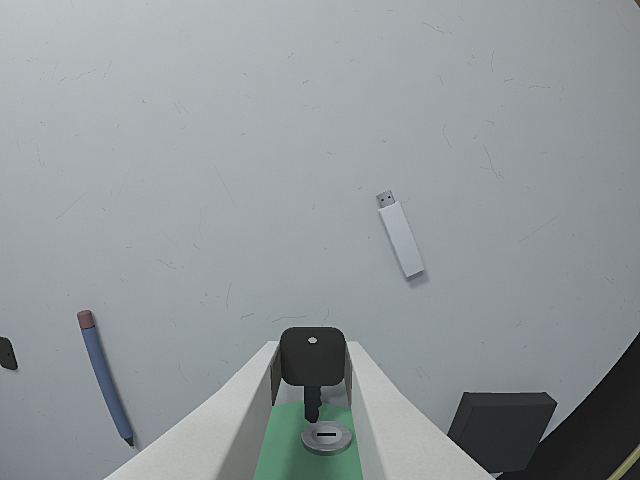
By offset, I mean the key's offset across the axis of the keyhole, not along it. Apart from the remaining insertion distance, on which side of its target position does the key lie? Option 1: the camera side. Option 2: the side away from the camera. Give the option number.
2

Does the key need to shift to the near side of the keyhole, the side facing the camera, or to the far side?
near

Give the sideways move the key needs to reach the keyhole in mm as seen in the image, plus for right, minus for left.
+6.1 mm

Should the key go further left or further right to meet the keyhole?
right
